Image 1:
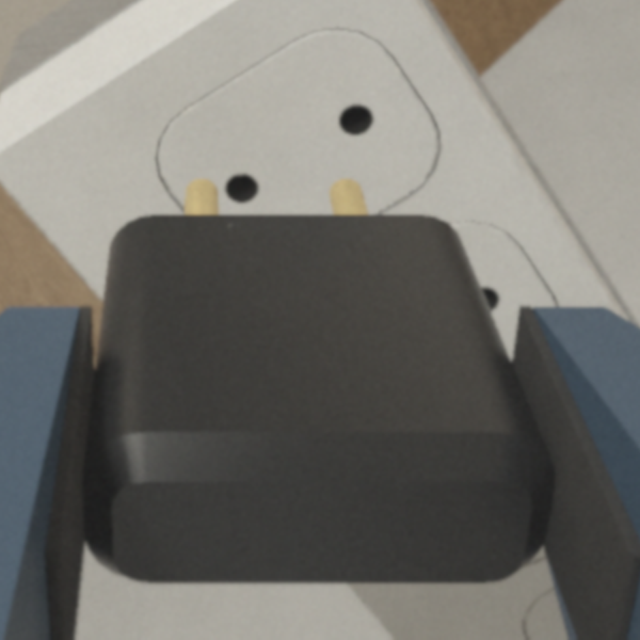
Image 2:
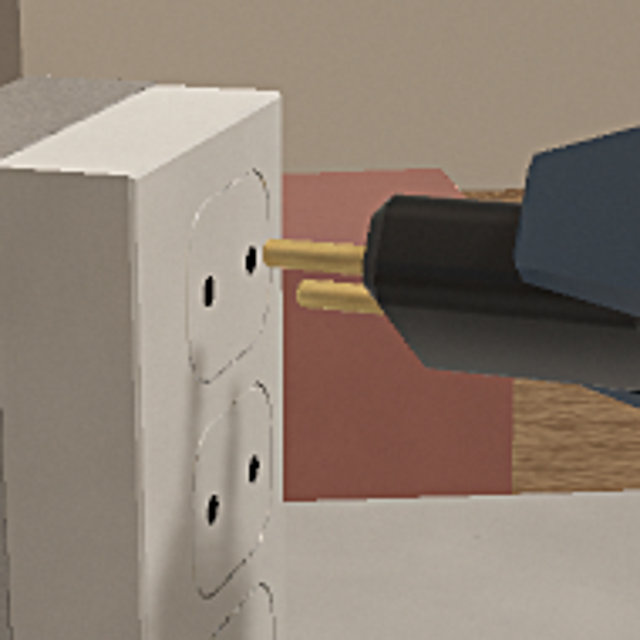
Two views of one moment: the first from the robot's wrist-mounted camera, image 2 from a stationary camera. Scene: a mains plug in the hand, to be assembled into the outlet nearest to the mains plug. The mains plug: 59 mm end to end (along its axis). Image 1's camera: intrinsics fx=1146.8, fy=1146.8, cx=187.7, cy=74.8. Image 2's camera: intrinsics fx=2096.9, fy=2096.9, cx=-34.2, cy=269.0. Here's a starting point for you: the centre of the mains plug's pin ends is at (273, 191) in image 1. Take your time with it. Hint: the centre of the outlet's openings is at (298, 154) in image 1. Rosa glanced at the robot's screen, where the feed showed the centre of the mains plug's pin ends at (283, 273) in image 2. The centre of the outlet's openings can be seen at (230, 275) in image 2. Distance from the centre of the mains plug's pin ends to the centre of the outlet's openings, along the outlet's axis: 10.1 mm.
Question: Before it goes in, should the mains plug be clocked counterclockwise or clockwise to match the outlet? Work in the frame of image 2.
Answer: counterclockwise
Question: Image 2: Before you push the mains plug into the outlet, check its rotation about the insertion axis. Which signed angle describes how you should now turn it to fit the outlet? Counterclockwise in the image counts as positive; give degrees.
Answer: +35°
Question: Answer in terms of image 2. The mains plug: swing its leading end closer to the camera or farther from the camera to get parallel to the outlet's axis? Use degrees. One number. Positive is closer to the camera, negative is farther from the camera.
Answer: 0
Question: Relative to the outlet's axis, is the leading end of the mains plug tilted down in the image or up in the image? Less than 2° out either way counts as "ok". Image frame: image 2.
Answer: ok
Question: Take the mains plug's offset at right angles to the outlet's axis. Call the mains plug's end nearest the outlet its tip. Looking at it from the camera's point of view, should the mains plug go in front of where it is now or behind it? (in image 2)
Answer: behind
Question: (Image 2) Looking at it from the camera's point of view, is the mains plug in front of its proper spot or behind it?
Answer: front
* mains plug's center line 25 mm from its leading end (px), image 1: (288, 300)
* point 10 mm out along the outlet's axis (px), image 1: (304, 189)
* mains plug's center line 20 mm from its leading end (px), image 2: (410, 284)
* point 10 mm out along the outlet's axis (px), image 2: (290, 281)
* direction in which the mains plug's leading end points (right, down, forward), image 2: [-0.89, -0.08, 0.46]
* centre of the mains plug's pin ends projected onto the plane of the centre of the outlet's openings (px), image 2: (222, 267)
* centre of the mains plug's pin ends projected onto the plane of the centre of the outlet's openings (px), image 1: (268, 155)
